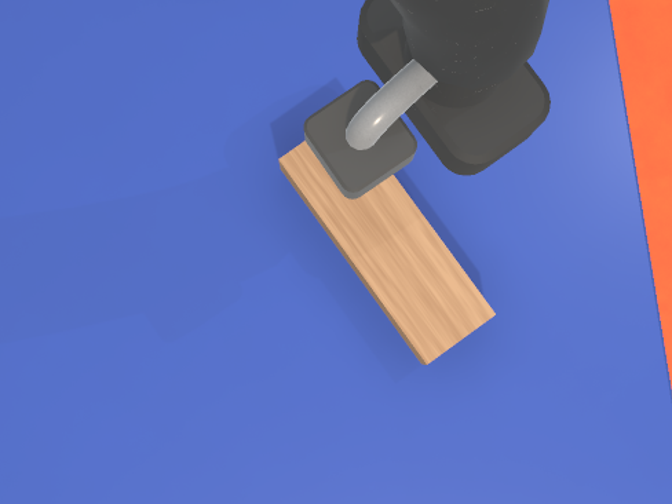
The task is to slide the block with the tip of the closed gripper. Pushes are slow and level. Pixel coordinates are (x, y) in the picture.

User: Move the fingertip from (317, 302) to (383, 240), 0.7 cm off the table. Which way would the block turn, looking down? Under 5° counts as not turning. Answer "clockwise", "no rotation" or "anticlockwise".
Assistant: no rotation
